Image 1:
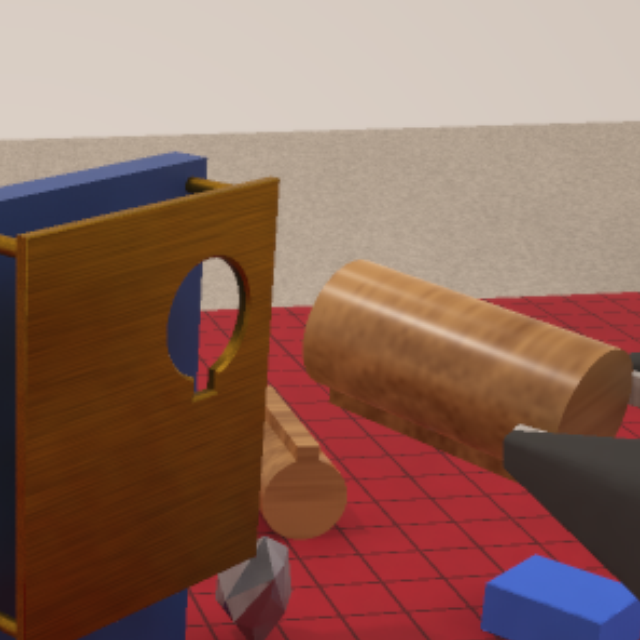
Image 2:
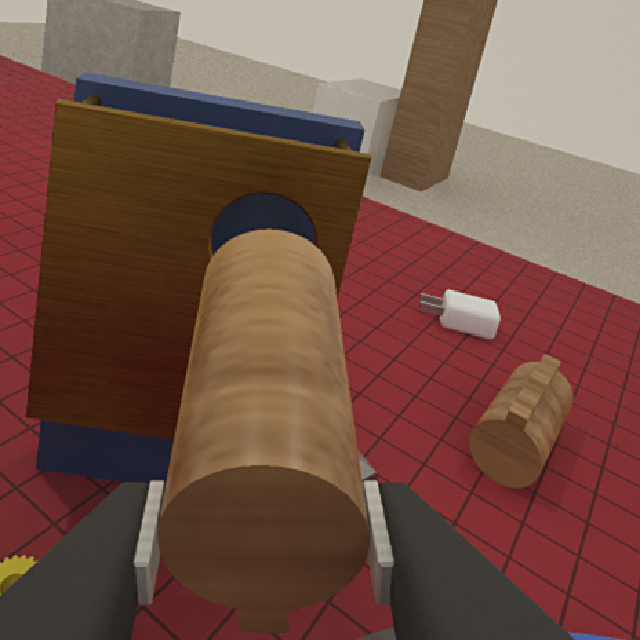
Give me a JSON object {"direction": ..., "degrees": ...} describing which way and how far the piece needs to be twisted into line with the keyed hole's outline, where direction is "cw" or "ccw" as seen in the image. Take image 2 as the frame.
{"direction": "cw", "degrees": 10}

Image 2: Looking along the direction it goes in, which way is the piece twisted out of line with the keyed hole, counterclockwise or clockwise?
It's twisted 10° counterclockwise out of line.

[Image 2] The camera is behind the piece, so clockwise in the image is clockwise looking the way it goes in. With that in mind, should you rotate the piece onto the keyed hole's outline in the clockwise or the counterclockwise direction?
Rotate it in the clockwise direction.

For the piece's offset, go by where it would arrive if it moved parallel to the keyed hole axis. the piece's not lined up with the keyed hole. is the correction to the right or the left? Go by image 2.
to the left

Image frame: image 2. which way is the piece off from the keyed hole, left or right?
right

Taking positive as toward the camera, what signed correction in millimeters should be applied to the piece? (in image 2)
-8.7 mm

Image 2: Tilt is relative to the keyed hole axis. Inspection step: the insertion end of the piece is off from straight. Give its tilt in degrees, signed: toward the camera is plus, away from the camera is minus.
6°
